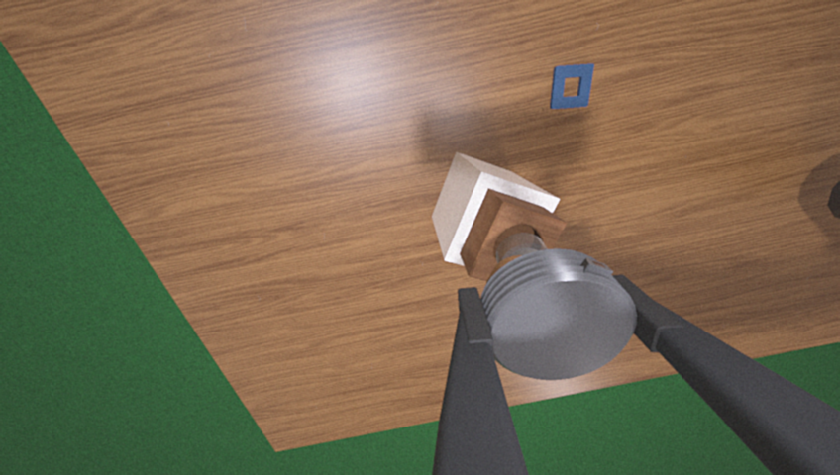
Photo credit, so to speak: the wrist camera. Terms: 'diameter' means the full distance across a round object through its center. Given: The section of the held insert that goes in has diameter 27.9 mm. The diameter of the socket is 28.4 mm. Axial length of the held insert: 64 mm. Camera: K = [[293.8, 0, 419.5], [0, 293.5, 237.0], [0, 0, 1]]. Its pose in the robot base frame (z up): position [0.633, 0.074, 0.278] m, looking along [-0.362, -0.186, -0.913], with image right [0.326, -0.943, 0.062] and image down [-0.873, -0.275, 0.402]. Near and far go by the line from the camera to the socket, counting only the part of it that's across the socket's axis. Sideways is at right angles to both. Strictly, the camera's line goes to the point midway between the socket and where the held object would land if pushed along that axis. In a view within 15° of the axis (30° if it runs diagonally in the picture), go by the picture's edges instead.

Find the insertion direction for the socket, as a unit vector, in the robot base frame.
[0.00, 0.00, -1.00]
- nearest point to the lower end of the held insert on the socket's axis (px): (520, 249)
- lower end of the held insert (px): (519, 252)
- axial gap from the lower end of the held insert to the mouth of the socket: 2.7 mm
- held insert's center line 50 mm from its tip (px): (547, 311)
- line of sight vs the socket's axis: 34°
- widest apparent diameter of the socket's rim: 49 px
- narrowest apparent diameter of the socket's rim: 41 px
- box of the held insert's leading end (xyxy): [496, 232, 542, 271]
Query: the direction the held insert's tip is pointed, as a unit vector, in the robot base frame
[0.10, -0.09, -0.99]
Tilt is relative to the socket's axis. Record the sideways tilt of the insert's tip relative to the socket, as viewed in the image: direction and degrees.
Right, 8°
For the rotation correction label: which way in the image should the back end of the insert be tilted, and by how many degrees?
Right, 8°
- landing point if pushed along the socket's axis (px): (518, 250)
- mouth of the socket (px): (518, 247)
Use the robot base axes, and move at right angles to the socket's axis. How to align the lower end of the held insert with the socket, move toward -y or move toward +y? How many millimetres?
+y, 0.8 mm
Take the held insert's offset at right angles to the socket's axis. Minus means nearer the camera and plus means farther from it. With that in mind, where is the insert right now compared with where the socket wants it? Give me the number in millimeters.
+1.6 mm
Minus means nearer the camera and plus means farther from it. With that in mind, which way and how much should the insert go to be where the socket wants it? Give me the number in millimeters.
-1.6 mm
